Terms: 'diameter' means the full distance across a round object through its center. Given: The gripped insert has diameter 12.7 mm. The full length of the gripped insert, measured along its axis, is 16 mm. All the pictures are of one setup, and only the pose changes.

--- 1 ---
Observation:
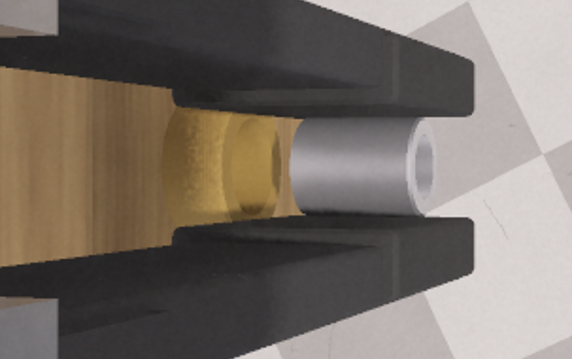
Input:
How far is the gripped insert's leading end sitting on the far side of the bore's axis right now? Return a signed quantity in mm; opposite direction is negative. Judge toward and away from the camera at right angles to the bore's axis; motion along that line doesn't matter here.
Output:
0

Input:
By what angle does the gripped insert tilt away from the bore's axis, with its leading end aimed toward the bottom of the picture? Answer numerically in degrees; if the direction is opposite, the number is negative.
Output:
0.0

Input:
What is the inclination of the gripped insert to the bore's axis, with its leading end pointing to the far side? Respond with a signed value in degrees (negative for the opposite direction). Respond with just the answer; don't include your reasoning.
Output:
0.0

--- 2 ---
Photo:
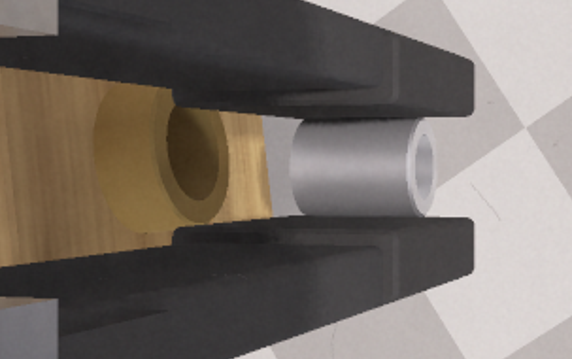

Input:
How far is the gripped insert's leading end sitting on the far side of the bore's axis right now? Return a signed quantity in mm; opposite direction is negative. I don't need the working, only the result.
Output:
9

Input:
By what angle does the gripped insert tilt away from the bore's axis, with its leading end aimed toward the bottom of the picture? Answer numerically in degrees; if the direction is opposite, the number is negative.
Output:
-7.2

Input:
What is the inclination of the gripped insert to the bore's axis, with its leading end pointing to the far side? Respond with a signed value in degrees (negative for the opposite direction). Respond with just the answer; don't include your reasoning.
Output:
-1.3

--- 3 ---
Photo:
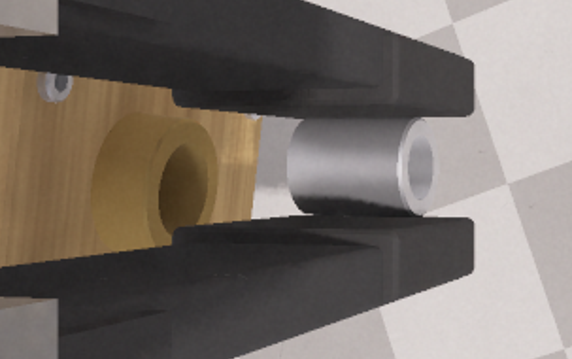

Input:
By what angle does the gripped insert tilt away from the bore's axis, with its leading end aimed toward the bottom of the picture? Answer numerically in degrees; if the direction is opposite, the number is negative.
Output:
5.8

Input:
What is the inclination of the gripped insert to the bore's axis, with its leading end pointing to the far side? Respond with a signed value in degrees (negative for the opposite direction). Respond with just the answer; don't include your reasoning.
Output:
4.5
